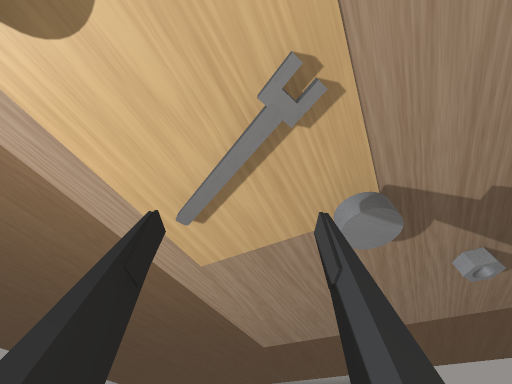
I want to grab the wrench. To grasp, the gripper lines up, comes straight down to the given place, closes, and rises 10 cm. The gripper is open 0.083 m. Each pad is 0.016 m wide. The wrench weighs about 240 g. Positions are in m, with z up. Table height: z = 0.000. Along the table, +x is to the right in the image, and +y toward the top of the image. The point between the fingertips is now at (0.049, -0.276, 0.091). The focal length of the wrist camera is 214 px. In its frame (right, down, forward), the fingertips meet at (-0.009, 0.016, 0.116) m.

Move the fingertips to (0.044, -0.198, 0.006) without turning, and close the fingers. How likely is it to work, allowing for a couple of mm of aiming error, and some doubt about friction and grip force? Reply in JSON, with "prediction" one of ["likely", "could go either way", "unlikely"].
{"prediction": "unlikely"}

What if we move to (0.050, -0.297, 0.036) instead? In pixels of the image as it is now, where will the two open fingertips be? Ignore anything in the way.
(195, 190) and (298, 191)

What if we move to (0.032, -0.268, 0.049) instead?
(156, 167) and (279, 168)

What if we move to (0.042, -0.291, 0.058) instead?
(175, 203) and (293, 204)

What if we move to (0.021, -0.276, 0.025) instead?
(157, 161) and (262, 161)

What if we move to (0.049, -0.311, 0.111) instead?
(165, 290) and (313, 292)

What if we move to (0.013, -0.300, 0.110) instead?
(95, 276) and (249, 278)

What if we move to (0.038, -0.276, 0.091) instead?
(141, 220) and (294, 222)

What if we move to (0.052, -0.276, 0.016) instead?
(199, 156) and (300, 156)
